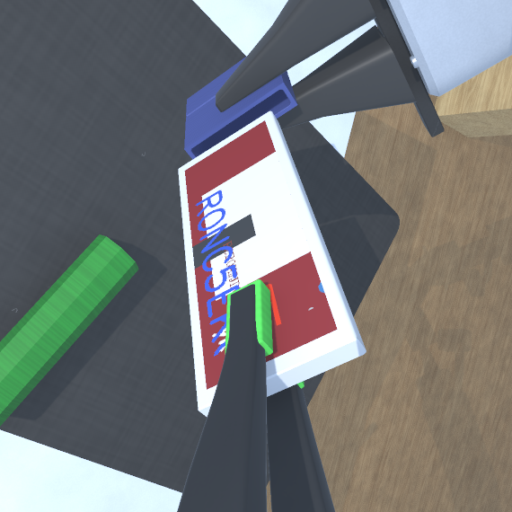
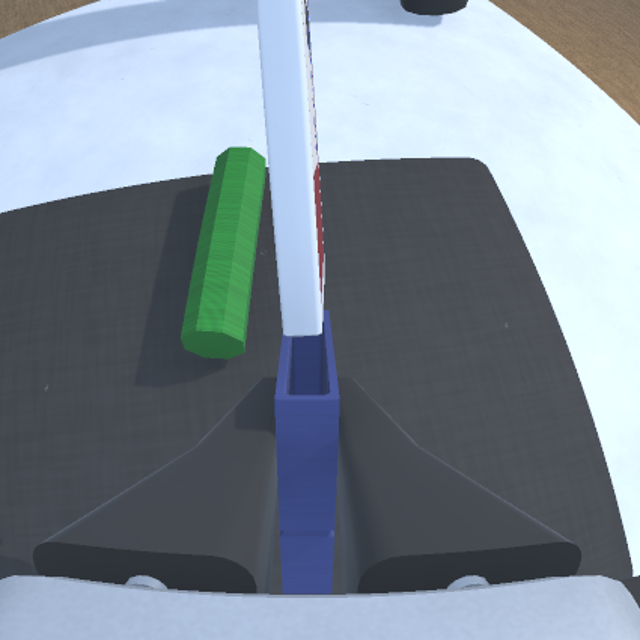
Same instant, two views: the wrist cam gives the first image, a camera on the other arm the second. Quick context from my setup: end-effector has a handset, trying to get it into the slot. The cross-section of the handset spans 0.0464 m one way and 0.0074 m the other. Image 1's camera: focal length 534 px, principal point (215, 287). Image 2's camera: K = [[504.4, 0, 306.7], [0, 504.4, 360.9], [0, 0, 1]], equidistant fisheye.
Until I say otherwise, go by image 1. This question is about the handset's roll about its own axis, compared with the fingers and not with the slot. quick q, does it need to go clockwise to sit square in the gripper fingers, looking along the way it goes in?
no
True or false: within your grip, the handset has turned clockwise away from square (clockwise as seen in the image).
True
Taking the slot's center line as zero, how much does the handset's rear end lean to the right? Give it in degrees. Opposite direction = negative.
4
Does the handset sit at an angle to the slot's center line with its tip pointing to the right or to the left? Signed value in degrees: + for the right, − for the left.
-4
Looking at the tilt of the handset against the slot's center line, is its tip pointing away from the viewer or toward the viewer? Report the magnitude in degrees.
2° toward
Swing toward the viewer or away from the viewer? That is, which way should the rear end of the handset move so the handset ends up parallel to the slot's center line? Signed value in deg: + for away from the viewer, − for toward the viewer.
-2
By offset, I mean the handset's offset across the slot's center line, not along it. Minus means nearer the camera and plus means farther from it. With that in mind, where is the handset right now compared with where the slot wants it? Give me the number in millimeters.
+3 mm
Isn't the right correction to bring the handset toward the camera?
Yes
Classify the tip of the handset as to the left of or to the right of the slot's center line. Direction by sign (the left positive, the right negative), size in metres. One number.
0.006
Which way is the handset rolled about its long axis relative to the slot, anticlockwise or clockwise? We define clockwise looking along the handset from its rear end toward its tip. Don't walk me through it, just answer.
clockwise
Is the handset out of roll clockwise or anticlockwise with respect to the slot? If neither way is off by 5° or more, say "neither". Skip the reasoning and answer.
neither
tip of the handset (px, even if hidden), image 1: (227, 146)
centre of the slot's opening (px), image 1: (239, 127)
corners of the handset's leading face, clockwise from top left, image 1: (178, 169), (270, 110), (278, 123), (187, 179)
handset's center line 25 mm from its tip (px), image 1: (234, 179)
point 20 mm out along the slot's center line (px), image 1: (242, 150)
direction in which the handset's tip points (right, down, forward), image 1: [-0.09, -0.69, 0.72]
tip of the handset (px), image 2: (307, 295)
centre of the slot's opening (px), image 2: (307, 345)
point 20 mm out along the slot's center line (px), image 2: (307, 258)
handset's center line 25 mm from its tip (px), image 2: (300, 188)
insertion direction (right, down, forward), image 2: [0.00, 0.91, 0.41]
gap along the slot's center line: 0.010 m
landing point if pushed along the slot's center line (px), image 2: (307, 334)
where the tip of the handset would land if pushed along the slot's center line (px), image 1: (226, 136)
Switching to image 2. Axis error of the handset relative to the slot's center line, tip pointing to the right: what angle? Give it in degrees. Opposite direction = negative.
4
